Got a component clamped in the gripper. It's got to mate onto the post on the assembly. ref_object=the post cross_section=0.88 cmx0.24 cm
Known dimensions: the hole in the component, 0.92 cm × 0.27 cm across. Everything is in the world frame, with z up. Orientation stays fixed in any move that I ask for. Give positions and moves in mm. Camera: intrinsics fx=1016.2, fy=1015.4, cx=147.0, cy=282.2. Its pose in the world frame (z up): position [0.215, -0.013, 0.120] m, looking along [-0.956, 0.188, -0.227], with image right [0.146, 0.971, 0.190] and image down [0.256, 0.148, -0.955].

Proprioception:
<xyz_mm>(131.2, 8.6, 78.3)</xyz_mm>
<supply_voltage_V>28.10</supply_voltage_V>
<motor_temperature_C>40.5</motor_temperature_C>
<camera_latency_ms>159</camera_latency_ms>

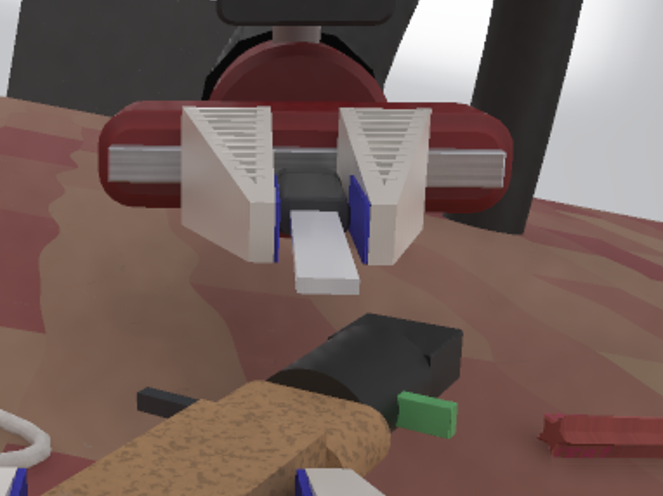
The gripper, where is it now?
(131.2, 8.6, 78.3)
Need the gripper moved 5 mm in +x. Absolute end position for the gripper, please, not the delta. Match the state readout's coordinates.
(136.2, 8.6, 78.3)
